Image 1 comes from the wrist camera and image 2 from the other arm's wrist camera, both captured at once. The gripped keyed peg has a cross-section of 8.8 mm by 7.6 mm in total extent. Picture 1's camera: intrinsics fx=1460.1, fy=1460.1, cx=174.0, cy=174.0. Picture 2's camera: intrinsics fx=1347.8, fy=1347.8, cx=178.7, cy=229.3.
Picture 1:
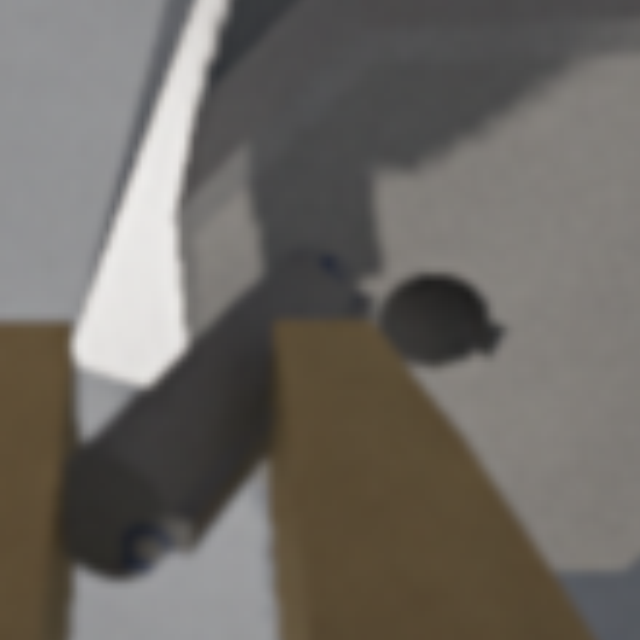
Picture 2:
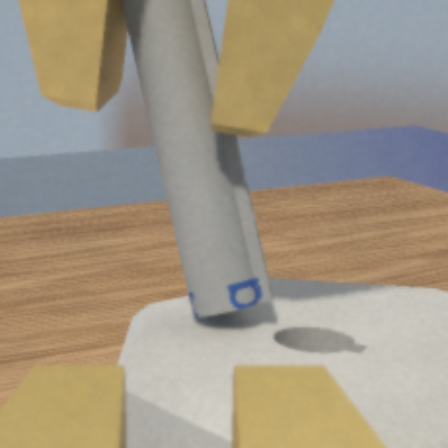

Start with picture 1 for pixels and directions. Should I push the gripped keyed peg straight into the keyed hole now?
No. Swing the gripped keyed peg's rear end 16° right and 13° away from the camera, pivoting on its leading end. Turn it 18° clockwise, as seen from its rear end. Move the gripped keyed peg 9 mm right and 4 mm away from the camera. Then push it straight in.
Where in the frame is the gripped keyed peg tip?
(312, 294)
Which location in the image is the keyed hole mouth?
(434, 321)
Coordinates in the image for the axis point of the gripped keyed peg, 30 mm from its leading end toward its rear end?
(158, 461)
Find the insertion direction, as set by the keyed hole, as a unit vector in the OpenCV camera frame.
[0.09, -0.46, 0.88]
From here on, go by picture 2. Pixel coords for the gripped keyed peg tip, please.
(227, 309)
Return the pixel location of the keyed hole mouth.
(314, 338)
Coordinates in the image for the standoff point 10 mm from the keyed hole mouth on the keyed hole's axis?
(321, 247)
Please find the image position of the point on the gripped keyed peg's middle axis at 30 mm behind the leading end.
(165, 38)
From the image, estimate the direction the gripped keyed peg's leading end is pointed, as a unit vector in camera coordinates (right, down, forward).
[0.22, 0.97, 0.01]
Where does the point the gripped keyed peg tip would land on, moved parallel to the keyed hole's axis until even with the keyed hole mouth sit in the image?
(227, 322)
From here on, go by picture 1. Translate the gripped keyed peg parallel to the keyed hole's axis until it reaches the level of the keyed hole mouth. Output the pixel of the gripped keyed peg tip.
(312, 284)
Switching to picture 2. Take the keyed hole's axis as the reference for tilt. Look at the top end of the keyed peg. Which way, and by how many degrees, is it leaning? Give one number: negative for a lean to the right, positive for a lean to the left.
+17°
